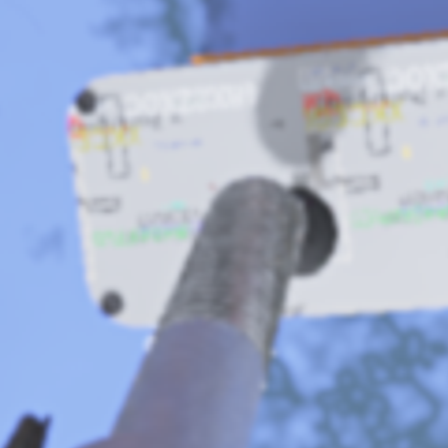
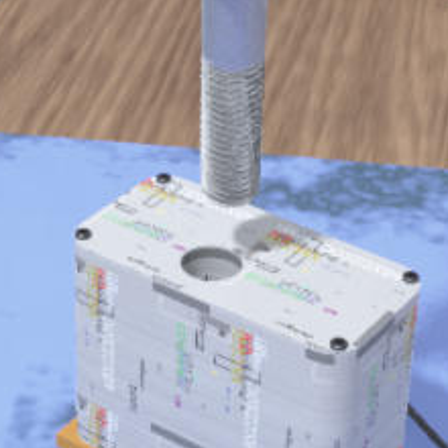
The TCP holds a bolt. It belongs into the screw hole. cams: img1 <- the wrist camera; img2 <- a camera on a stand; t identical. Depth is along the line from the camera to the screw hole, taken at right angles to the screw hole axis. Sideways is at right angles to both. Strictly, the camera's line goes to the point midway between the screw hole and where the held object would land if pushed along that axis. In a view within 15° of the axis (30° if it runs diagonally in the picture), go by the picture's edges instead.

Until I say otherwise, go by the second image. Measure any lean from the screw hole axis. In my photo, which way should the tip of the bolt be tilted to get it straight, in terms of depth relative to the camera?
Toward the camera
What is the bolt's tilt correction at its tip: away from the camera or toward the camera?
The tip needs 17° toward the camera.
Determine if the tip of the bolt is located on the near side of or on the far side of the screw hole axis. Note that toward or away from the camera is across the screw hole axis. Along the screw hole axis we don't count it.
Far side
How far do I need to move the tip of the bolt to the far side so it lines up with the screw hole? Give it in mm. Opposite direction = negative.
-5
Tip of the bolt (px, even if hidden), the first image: [256, 219]
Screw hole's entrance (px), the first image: [293, 231]
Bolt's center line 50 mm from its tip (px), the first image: [216, 334]
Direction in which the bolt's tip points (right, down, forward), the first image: [0.00, -0.33, 0.94]
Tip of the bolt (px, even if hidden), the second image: [230, 186]
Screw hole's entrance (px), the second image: [211, 262]
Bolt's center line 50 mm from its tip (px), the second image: [232, 80]
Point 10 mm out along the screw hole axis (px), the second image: [212, 238]
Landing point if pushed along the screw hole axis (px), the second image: [227, 255]
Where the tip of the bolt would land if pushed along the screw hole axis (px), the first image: [297, 200]
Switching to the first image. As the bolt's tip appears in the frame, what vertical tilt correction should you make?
Tip tilted down
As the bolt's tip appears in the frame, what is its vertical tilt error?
Tip tilted up
